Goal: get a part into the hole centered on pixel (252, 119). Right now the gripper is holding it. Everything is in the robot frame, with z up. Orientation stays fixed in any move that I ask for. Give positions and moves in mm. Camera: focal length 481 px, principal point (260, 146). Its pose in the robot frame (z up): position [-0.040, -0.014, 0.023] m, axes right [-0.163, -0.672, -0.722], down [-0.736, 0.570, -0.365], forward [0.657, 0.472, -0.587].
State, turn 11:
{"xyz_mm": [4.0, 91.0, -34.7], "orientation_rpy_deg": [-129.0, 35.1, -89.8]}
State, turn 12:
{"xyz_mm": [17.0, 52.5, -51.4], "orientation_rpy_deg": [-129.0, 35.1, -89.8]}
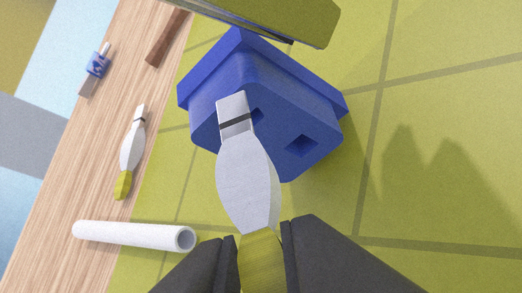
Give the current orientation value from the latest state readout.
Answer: [-129.0, 35.1, -89.8]
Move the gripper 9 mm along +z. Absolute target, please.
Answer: [17.0, 52.5, -42.4]
